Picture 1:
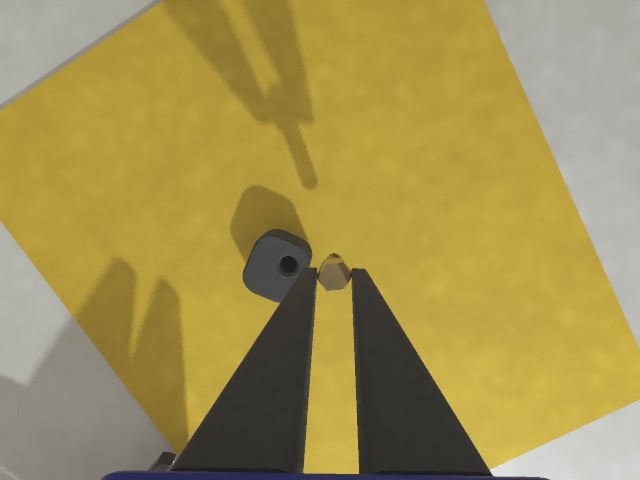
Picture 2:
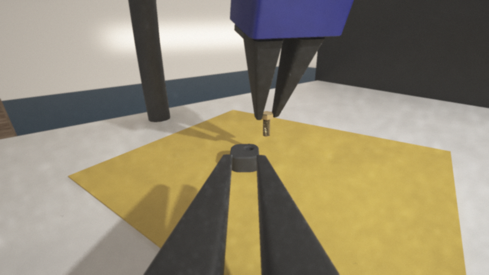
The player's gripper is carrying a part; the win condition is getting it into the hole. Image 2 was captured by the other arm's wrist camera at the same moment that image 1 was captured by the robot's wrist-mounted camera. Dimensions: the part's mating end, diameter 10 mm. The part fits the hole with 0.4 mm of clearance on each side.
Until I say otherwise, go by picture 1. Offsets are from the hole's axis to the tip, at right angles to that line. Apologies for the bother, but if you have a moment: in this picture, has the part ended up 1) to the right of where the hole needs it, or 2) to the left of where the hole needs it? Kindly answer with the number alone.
1
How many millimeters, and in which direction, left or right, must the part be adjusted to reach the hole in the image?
28.0 mm, left
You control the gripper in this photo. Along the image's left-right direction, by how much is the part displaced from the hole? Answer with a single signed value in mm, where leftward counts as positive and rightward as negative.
-28.0 mm
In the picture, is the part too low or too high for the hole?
It's too high in the picture.
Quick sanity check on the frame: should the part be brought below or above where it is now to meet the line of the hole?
Below
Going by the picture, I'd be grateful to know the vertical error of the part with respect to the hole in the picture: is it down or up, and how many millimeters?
Up, 5.2 mm
